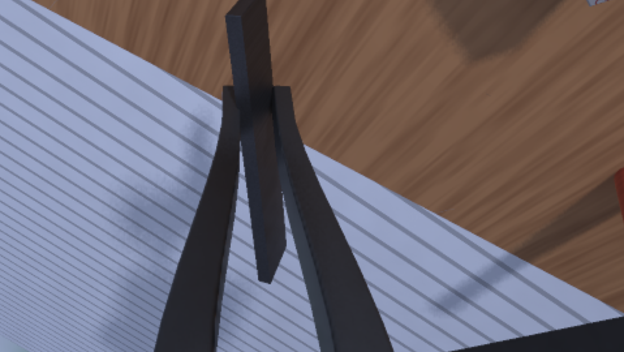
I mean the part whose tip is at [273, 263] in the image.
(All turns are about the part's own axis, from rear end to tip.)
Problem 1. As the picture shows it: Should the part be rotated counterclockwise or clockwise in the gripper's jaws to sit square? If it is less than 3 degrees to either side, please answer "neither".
Counterclockwise

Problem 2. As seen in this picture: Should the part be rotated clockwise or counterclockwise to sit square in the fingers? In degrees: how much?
23 degrees counterclockwise

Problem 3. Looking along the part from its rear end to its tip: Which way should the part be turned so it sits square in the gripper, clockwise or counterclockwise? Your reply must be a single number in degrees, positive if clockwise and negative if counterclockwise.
-23
